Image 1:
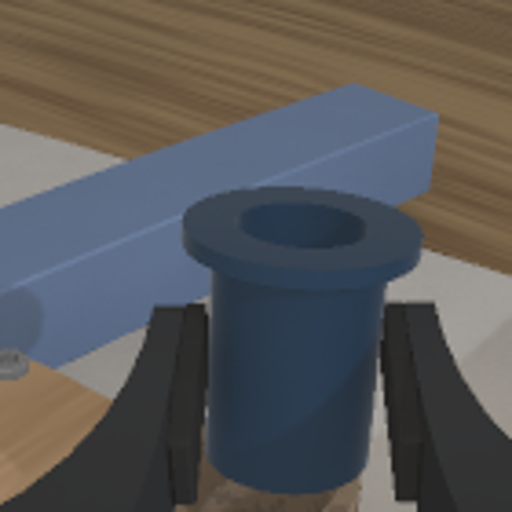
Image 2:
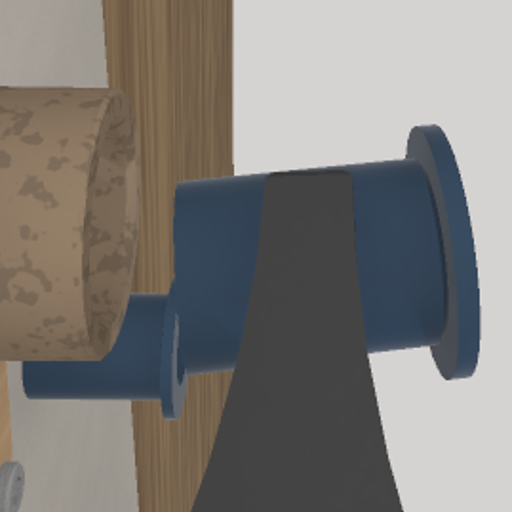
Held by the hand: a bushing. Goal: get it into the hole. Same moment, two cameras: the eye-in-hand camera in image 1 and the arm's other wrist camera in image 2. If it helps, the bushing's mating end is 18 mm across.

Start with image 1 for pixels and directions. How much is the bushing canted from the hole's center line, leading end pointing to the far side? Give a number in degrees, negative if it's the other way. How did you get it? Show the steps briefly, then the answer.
If it were straight, the bushing would be seen about 52° from end-on
It's seen about 59° from end-on
Its rear end leans 59 - 52 = 7° to the far side, so its leading end points to the near side
Answer: -7

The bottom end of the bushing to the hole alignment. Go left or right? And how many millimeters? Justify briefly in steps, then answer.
Leading end at [286, 450], hole at [252, 473]
Gap along the axis ≈ 6.8 mm
Pushed straight in, it lands at [282, 497]
Its miss has a component of 32.0 px right
Scale that way ≈ 8.73 px/mm
Offset = 32.0 / 8.73 = 3.7 mm
Answer: 3.7 mm left

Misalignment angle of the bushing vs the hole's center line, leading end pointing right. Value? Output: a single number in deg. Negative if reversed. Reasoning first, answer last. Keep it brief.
Leading end at [286, 450]
20 mm back along its center line: [298, 282]
If it were straight, that would be at [300, 293]
The difference has a component of 1.9 px left
At about 9.85 px/mm, that's 1.9 / 9.85 = 0.2 mm
Its rear end leans asin(0.2 / 20) = 1° that way, so its leading end points right
Answer: 1

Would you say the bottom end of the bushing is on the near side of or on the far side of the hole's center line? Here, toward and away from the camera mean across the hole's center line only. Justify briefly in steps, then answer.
Image 1: leading end at [286, 450], hole at [252, 473]
Image 2: leading end at [184, 275], hole at [115, 219]
Let g be the gap along the axis, d the offset away from image 1's camera, and s the offset to the right in image 1
s ≈ 3.7 mm
In image 1 it looks 2.8 mm out along the axis: 0.78 g + 0.63 d - 0.01 s = 2.8
In image 2 it looks 5.2 mm across the axis (down is positive): -0.88 d + 0.48 s = 5.2
Solving: g = 6.8 mm, d = -3.9 mm
Answer: Near side
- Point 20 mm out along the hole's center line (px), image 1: [262, 326]
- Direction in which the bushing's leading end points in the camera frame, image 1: [-0.06, 0.91, 0.42]
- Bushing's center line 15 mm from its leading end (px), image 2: [336, 258]
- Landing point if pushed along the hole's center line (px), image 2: [114, 274]
